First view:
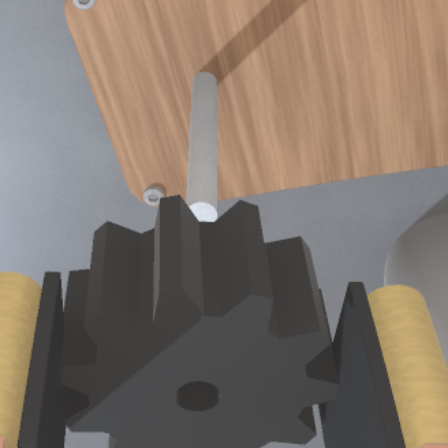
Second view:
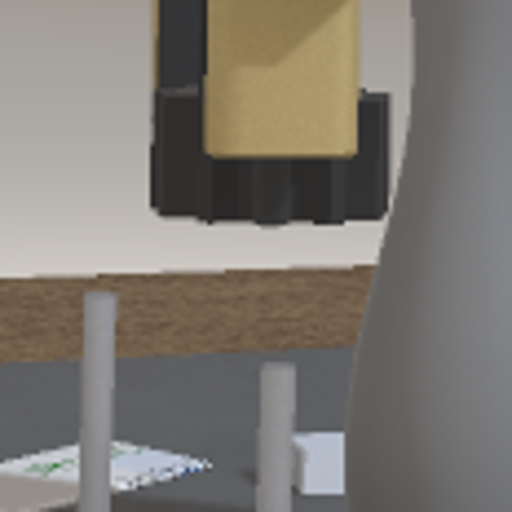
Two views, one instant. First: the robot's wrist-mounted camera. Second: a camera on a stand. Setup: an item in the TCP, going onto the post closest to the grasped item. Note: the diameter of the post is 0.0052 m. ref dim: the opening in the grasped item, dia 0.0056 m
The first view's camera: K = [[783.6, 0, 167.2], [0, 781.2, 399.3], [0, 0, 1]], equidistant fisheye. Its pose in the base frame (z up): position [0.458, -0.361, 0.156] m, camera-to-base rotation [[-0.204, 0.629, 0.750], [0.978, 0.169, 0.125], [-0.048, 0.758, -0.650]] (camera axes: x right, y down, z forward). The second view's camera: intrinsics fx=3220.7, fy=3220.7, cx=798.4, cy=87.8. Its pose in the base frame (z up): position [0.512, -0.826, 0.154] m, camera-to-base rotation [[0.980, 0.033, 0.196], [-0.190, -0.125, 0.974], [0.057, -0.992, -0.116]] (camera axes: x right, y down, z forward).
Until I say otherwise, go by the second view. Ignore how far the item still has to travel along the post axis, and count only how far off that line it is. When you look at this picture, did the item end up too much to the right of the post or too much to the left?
left

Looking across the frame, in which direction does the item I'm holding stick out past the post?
To the left.

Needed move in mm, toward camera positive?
-1.2 mm

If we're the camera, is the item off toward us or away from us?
toward us

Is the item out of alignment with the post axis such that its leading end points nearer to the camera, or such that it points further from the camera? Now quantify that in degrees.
2.8° nearer

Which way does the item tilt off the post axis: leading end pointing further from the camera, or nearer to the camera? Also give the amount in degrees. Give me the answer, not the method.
2.8° nearer

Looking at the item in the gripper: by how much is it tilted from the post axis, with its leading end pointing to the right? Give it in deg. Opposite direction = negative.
1.1
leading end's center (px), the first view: (194, 299)
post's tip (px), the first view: (201, 215)
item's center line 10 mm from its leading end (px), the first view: (196, 350)
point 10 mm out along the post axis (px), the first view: (200, 253)
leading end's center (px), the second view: (270, 212)
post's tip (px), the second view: (279, 365)
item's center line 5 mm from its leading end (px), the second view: (270, 179)
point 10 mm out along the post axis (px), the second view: (281, 300)
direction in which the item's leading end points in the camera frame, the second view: [-0.03, 1.00, 0.07]
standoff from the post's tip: 23.4 mm
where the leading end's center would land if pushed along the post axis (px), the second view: (264, 366)
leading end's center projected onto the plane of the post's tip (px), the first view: (197, 203)
